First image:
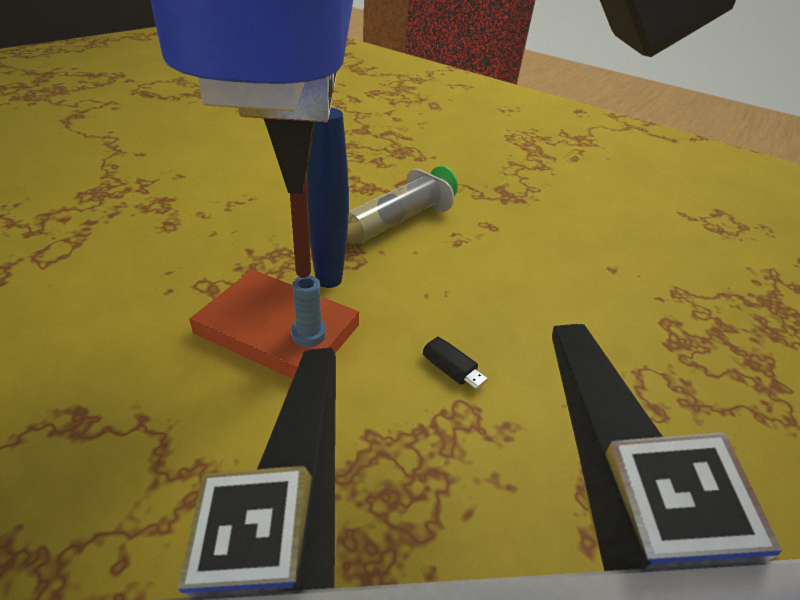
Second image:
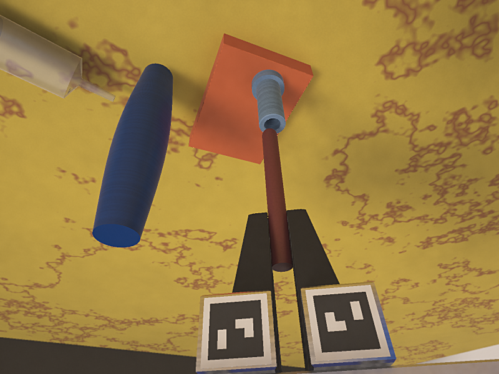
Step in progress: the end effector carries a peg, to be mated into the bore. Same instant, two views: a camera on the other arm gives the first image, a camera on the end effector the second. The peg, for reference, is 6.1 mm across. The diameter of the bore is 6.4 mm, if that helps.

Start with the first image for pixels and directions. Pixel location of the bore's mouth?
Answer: (306, 282)
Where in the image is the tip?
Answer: (303, 276)
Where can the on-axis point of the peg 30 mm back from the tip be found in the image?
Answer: (299, 209)
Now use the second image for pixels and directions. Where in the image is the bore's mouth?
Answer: (272, 125)
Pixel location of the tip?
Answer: (269, 130)
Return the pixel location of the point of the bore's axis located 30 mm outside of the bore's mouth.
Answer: (279, 181)
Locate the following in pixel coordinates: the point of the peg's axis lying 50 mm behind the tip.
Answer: (279, 239)
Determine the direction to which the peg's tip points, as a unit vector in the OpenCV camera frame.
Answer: [-0.03, -0.77, 0.63]
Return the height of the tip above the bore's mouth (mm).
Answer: 2.1 mm
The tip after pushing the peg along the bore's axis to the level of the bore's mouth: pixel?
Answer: (268, 127)
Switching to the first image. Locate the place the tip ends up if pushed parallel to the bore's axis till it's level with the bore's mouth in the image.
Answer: (303, 280)
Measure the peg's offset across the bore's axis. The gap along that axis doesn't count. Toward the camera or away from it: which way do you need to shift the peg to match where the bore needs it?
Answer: Toward
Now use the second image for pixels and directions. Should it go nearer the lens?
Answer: Yes
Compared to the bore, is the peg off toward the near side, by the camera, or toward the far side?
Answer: Toward the far side, 1.0 mm.
